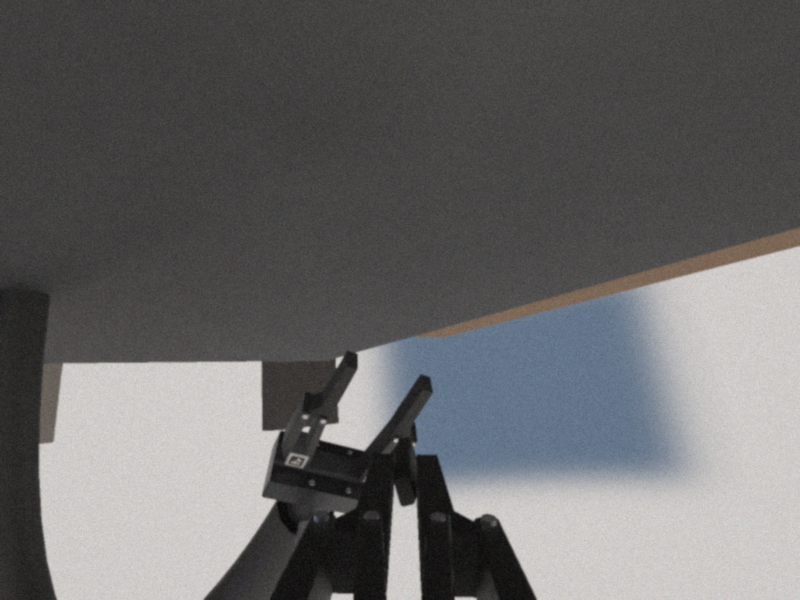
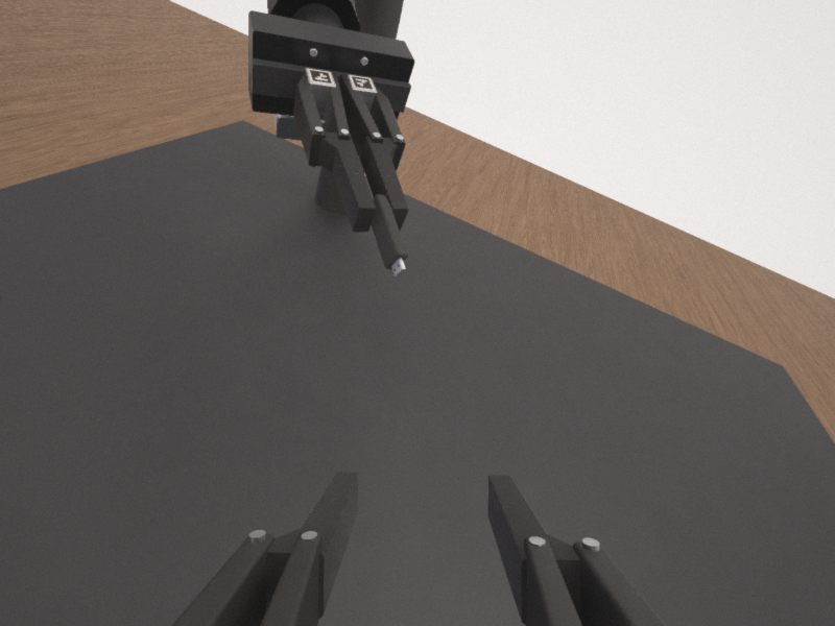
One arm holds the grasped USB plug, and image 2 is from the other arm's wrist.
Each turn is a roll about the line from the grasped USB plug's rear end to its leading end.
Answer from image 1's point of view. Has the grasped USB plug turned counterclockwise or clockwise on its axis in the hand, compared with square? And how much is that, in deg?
Counterclockwise, 16°
